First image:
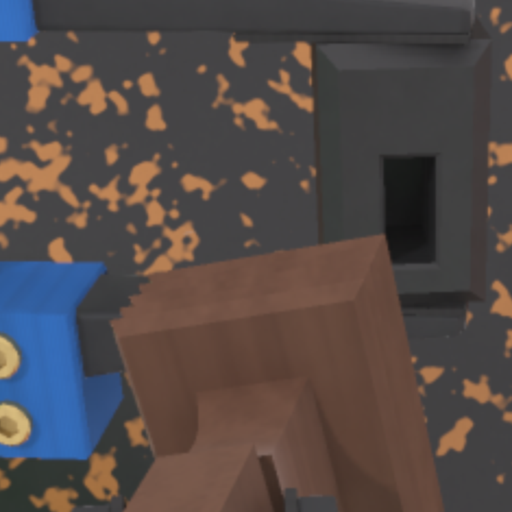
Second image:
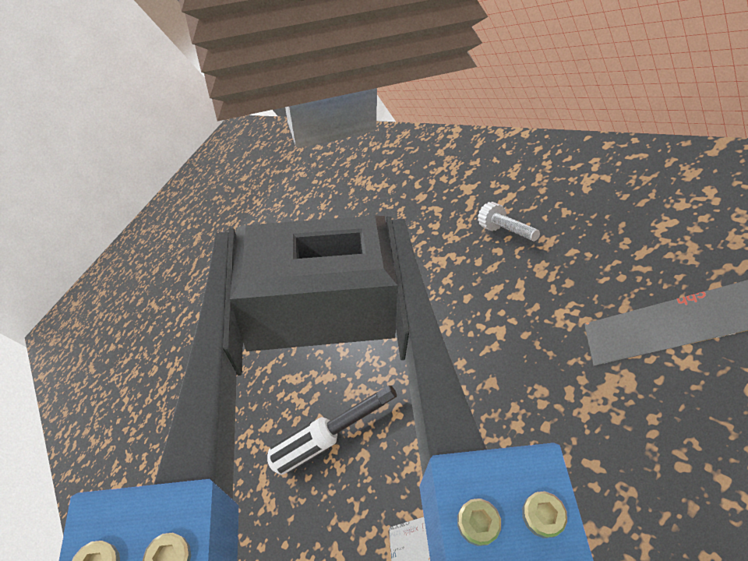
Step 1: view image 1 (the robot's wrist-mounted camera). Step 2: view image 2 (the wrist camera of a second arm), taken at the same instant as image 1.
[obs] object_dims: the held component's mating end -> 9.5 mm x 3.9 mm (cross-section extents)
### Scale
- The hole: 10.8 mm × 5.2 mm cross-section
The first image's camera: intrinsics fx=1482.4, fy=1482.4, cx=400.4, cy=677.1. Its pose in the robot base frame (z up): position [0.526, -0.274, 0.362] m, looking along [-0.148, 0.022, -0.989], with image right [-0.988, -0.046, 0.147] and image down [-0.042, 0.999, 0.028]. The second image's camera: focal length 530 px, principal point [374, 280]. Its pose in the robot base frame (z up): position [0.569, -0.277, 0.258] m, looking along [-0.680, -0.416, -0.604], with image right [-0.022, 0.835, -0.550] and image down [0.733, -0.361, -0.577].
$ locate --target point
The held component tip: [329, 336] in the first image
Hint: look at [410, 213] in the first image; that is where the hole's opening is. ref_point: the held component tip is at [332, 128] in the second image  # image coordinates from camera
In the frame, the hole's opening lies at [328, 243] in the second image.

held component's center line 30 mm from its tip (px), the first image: [254, 495]
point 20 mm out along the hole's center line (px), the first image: [433, 282]
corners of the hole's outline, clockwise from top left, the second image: [295, 235], [359, 230], [362, 251], [296, 256]
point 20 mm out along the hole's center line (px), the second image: [318, 137]
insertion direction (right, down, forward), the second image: [0.01, 0.68, 0.73]
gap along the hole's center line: 2.72 cm
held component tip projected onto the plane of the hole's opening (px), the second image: [343, 286]
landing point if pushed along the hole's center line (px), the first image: [313, 234]
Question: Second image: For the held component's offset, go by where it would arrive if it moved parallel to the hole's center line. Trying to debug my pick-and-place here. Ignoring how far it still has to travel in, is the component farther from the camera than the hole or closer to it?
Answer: Closer
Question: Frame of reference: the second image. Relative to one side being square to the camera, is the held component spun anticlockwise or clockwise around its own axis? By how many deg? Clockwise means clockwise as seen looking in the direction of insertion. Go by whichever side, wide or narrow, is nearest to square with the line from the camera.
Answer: anticlockwise, 12°
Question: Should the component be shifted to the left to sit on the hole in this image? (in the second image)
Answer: Yes
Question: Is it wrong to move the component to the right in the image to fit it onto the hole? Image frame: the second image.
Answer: Yes
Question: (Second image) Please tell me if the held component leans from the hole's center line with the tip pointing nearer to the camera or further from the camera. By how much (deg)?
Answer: further, 13°
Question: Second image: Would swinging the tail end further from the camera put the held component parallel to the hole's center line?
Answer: yes
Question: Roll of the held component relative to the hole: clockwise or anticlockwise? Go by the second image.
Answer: anticlockwise
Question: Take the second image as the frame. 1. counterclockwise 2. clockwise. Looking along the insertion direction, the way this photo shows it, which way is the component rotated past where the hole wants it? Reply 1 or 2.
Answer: 1
